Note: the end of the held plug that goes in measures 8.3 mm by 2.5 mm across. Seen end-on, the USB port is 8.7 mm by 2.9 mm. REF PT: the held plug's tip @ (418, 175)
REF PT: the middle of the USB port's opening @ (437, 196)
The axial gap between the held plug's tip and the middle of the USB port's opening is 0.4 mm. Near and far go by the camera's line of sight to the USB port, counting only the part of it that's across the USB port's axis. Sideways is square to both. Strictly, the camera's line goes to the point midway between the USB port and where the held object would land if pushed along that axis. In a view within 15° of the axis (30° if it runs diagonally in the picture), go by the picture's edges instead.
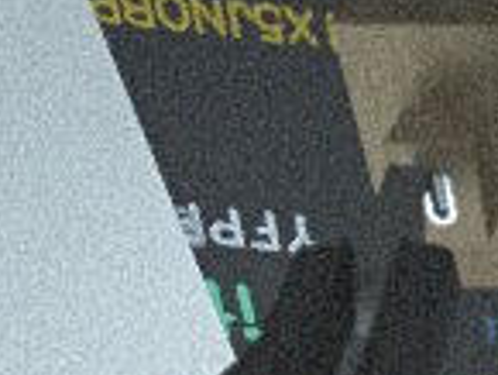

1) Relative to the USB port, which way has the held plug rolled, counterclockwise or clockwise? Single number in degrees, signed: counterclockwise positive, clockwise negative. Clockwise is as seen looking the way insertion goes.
-12
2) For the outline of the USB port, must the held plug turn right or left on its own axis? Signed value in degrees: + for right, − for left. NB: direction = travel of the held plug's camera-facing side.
-12
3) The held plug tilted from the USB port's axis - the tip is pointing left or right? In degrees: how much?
5 degrees left
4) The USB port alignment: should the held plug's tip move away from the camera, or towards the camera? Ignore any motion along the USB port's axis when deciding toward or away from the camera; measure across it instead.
away
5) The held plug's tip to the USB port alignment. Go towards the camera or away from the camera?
away
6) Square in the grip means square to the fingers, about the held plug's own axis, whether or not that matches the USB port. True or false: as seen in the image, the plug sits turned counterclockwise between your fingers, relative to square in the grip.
False
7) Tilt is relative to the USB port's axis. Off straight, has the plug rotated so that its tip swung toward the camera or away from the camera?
Toward the camera
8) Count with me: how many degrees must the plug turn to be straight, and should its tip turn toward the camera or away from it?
3 degrees, away from the camera.
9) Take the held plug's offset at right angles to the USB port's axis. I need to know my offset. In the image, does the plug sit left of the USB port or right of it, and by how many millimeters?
Left of it, 4 mm
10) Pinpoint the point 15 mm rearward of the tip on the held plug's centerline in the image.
(395, 239)
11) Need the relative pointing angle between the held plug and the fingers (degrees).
0
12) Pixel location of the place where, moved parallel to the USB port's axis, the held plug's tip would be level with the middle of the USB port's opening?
(419, 173)
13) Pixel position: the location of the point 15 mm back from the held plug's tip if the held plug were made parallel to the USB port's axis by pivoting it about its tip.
(389, 232)
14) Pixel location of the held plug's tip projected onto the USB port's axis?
(437, 198)
